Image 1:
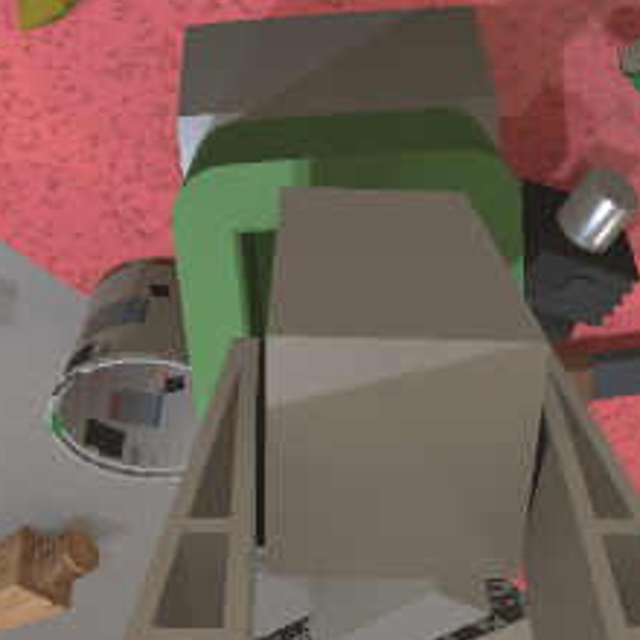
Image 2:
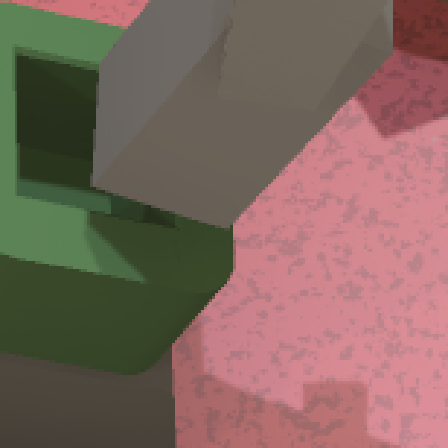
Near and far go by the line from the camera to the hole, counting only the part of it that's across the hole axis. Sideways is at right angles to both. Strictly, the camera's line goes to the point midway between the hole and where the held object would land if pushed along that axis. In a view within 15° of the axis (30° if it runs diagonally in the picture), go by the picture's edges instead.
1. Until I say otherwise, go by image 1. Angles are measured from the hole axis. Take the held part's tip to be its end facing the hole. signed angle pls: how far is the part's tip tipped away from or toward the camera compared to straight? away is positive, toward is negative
+2°
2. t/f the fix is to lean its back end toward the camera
false
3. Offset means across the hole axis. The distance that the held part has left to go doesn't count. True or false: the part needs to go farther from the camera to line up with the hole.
True
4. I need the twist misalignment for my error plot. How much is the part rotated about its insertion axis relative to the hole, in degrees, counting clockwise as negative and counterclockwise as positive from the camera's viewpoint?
-5°
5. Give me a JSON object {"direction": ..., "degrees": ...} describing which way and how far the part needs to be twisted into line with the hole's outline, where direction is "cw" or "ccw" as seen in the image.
{"direction": "ccw", "degrees": 5}
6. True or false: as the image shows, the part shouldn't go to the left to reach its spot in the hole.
False
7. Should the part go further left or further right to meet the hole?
left
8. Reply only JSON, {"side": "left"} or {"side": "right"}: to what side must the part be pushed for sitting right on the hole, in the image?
{"side": "left"}
